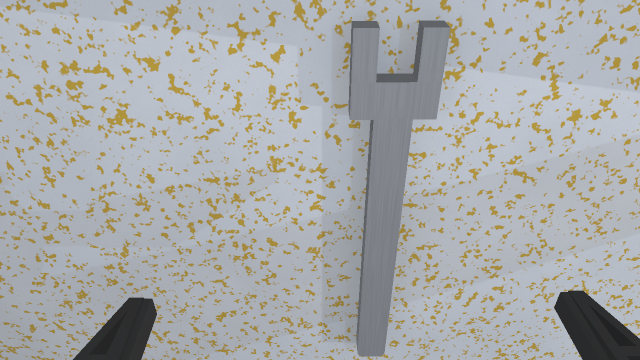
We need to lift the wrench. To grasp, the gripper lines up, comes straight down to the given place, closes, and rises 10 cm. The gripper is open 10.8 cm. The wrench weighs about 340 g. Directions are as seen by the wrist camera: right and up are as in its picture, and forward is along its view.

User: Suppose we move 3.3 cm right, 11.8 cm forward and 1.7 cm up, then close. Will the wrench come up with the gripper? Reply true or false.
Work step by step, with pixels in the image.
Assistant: Open fingertips: (297, 212) and (504, 209)
Their height above the table: 0.4 cm
Way in: clear.
The fingers overlap it by 0.7 cm from their tips.
Width at the pads: 1.7 cm
Once gripped, the pads press on it head-on.
Weight: about 340 g
Center of mass: (382, 210), 0.2 cm horizontally from the middle of where it's gripped
The pads can hold that.
Answer: true

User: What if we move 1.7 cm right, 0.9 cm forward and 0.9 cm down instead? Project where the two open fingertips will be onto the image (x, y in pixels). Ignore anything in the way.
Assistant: (223, 329) and (598, 323)

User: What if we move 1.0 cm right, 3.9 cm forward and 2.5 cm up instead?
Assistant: (223, 206) and (529, 201)

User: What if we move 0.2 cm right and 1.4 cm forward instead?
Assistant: (177, 290) and (536, 285)

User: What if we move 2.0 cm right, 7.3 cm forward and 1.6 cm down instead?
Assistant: (264, 297) and (516, 293)
